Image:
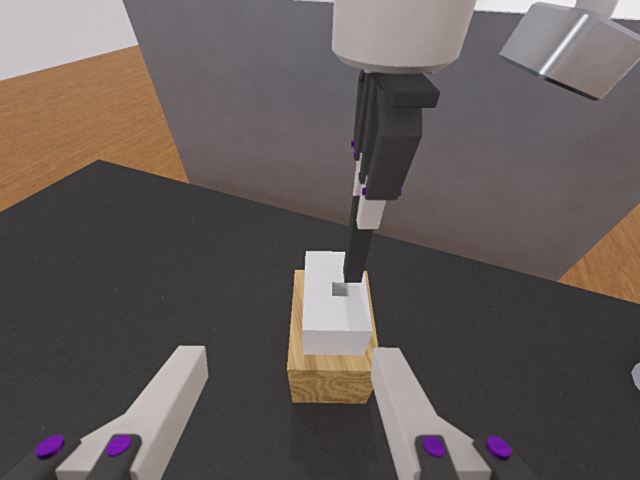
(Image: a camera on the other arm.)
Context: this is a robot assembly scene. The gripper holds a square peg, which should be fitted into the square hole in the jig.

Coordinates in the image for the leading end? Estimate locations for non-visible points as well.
(351, 276)

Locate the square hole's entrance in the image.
(340, 289)

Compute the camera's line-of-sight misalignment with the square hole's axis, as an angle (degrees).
35.1 degrees

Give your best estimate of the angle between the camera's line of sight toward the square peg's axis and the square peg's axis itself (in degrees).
38.4 degrees

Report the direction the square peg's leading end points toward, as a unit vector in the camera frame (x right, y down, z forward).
[-0.01, 0.70, 0.71]

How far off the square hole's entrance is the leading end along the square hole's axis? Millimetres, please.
14.0 mm

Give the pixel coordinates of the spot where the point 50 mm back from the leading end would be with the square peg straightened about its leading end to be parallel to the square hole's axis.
(358, 237)

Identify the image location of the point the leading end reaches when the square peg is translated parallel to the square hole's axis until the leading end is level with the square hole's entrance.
(350, 285)

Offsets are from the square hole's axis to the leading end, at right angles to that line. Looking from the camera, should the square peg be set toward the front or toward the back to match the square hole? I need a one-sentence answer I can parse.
It should be set toward the front.

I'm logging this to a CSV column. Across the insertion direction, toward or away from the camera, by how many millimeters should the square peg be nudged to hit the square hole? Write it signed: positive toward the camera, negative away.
6.2

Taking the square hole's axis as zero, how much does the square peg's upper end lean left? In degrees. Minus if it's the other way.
-0.2

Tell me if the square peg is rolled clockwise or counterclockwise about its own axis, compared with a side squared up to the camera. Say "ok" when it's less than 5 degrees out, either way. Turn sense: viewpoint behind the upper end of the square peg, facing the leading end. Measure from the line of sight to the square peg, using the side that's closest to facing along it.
counterclockwise
